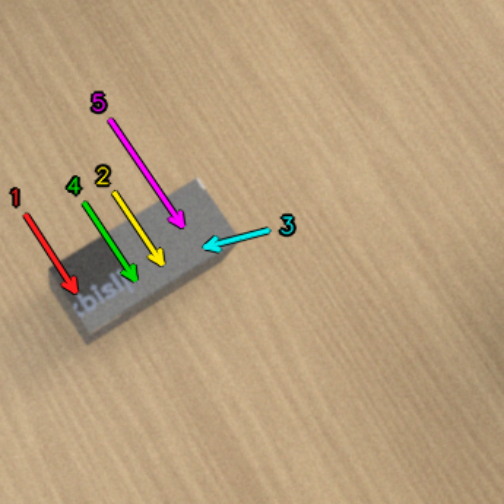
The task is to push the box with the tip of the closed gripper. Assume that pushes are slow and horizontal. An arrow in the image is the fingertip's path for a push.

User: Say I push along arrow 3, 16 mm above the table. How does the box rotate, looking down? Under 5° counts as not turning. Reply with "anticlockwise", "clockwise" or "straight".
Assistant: straight

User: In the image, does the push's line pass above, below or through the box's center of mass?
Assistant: Through it

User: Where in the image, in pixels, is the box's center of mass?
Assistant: (140, 264)

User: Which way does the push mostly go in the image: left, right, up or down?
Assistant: left

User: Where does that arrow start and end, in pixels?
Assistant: From (267, 230) to (206, 246)
